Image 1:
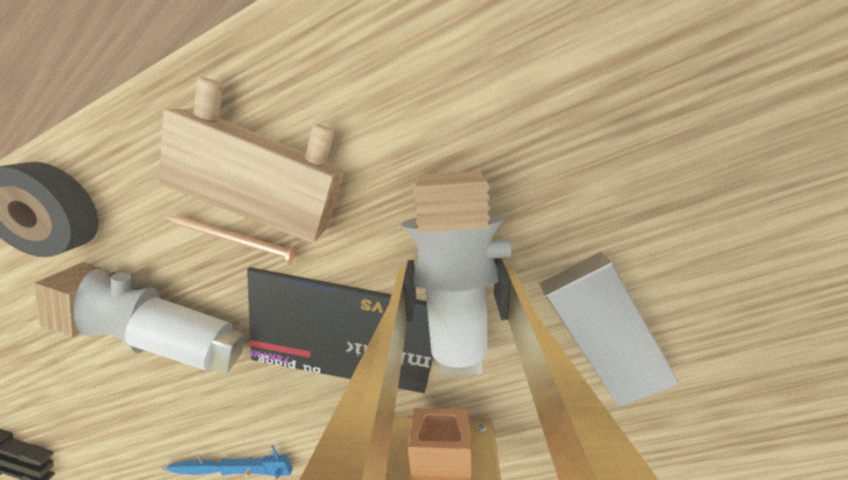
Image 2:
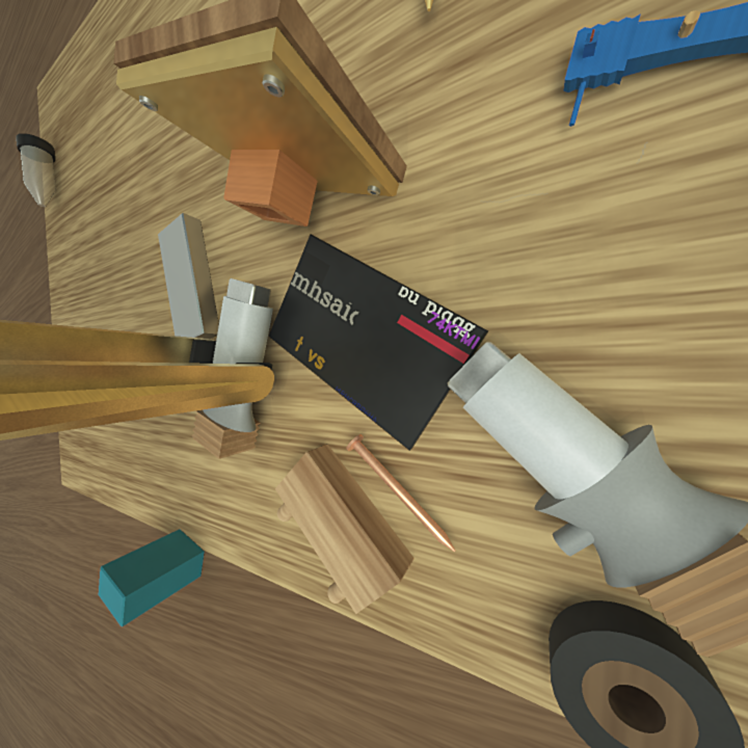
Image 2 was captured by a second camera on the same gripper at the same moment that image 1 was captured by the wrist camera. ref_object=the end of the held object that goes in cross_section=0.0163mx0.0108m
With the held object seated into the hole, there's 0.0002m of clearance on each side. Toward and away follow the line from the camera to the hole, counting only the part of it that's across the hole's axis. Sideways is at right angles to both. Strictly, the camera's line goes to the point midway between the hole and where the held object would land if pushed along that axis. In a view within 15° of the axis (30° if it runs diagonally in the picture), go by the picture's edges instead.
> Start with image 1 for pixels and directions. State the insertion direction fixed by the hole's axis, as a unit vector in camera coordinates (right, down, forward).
[0.06, 0.92, 0.38]

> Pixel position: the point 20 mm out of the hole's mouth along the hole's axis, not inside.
[437, 389]

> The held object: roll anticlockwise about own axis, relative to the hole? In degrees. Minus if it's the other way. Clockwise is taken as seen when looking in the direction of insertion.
2

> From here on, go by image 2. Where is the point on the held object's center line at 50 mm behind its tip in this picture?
[231, 398]

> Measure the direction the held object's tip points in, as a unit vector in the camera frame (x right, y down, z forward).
[0.25, -0.95, -0.19]

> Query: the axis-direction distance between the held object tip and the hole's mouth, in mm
25.5 mm

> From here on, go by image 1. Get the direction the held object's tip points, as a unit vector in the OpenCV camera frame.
[0.08, 0.92, 0.38]

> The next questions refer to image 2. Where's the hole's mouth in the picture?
[266, 213]

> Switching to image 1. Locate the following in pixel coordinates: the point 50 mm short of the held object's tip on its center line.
[453, 245]

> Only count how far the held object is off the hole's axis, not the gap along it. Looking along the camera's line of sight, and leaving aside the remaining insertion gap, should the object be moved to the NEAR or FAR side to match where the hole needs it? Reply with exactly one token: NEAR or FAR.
NEAR

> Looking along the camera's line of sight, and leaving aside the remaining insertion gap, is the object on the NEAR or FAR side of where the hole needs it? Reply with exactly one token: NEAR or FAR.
FAR

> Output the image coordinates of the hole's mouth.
[439, 427]

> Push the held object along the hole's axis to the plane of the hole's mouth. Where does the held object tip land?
[461, 413]

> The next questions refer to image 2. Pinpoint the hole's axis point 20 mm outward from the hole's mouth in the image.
[255, 270]

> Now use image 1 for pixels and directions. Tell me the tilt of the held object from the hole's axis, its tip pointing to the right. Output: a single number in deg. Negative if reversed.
1

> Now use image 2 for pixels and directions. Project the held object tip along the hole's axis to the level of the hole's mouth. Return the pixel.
[264, 218]

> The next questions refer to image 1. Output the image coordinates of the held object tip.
[459, 364]

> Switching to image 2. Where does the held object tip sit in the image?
[252, 284]

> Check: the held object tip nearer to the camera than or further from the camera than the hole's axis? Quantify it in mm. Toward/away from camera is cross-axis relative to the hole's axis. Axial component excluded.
further, 10.9 mm

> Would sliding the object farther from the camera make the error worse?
Yes
